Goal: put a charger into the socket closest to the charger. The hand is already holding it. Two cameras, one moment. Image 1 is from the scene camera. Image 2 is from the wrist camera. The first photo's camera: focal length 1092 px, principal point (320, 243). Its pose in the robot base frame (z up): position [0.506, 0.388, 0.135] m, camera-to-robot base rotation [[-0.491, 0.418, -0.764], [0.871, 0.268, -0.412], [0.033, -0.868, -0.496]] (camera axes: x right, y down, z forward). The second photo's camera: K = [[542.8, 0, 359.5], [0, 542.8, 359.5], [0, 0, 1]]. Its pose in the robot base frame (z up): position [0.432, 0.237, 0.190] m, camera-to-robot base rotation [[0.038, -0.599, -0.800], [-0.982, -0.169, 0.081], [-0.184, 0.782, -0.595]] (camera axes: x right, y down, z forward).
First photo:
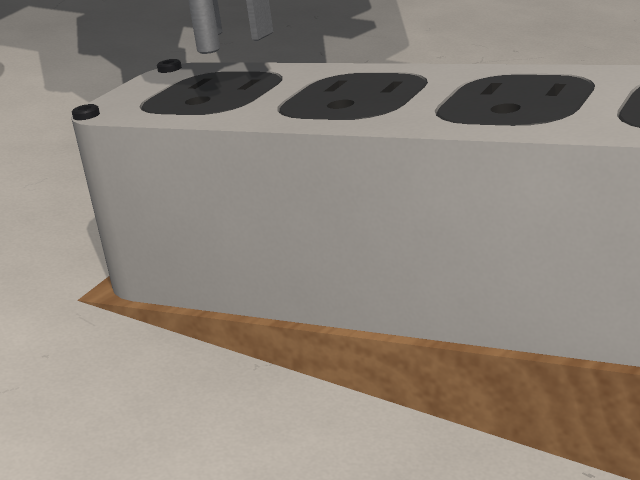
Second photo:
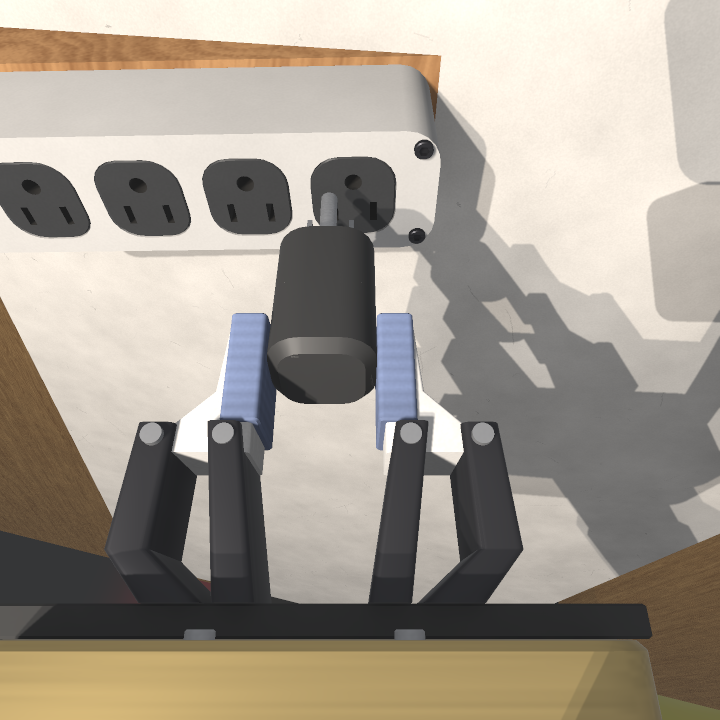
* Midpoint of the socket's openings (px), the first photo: (212, 91)
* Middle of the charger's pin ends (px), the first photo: (224, 43)
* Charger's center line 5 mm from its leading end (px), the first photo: (220, 19)
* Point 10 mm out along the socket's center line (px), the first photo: (203, 46)
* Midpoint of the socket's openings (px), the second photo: (353, 198)
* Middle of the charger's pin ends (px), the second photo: (330, 214)
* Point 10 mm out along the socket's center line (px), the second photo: (353, 217)
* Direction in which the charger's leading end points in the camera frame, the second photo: [0.00, -0.81, 0.59]
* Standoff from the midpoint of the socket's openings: 11.3 mm
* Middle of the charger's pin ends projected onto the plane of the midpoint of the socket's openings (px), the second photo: (331, 191)
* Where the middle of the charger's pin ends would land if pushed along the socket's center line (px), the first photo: (233, 96)
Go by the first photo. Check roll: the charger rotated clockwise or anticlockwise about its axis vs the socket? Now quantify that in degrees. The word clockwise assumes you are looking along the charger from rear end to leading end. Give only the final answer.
Clockwise, 1°
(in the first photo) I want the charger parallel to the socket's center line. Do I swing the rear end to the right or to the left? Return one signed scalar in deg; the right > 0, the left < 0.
-1
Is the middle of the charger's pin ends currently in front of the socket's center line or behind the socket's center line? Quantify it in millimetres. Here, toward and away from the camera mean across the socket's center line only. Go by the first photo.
In front, 6.1 mm
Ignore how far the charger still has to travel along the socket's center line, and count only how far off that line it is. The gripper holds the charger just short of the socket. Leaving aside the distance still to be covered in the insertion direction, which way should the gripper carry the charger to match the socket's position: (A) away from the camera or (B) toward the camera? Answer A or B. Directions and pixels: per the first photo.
A
